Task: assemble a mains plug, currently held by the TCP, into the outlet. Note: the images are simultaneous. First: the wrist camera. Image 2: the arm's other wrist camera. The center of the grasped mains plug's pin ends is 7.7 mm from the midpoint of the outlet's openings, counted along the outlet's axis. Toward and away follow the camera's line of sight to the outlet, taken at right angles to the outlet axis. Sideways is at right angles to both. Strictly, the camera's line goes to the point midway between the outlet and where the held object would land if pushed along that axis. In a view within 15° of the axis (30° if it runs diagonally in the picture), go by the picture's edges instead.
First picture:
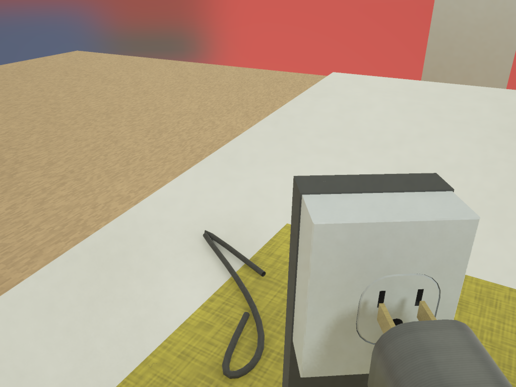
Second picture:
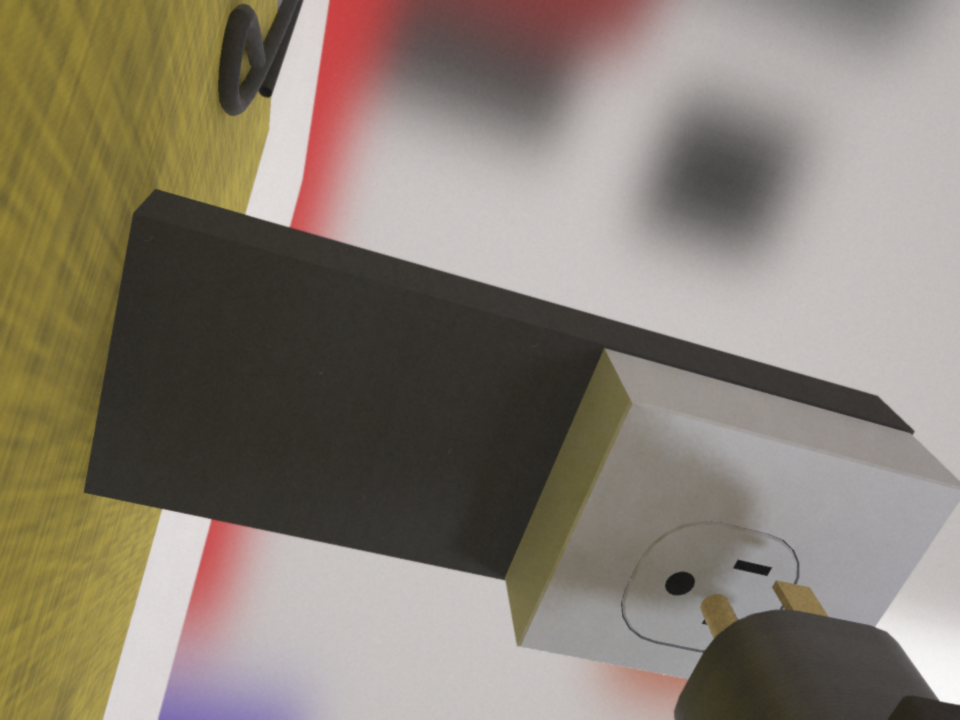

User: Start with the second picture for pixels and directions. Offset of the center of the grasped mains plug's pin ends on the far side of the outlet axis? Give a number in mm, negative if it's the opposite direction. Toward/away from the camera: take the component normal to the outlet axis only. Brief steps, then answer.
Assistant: The second picture: tip at (745, 609), outlet at (710, 590)
The first picture: tip at (397, 322), outlet at (397, 310)
Let g be the gap along the axis, d the offset away from the second picture's camera, and s the offset to the right in the second picture
s ≈ 3.8 mm
In the second picture it looks 4.9 mm out along the axis: 0.71 g + 0.71 d - 0.01 s = 4.9
In the first picture it looks -1.7 mm across the axis (right is positive): 0.96 d - 0.27 s = -1.7
Solving: g = 7.7 mm, d = -0.7 mm
Answer: -0.7

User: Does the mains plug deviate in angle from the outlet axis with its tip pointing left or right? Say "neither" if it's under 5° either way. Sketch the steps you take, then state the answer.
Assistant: Tip at (745, 609)
20 mm back along its center line: (796, 706)
If it were straight, that would be at (796, 706)
The difference has a component of 0.3 px right
At about 7.06 px/mm, that's 0.3 / 7.06 = 0.0 mm
Its back end leans asin(0.0 / 20) = 0° that way
Answer: neither

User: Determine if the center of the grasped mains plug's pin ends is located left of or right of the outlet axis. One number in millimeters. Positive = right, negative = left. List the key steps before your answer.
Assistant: Tip at (745, 609), outlet at (710, 590)
Gap along the axis ≈ 7.7 mm
Pushed straight in, it lands at (729, 578)
Its miss has a component of 22.1 px right
Scale that way ≈ 5.86 px/mm
Offset = 22.1 / 5.86 = 3.8 mm
Answer: +3.8
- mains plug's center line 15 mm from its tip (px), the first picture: (417, 359)
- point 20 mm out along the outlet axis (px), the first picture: (422, 356)
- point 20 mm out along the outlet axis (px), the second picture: (753, 679)
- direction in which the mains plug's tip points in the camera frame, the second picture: [-0.09, -0.44, 0.89]
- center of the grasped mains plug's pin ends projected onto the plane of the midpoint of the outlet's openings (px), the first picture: (389, 306)
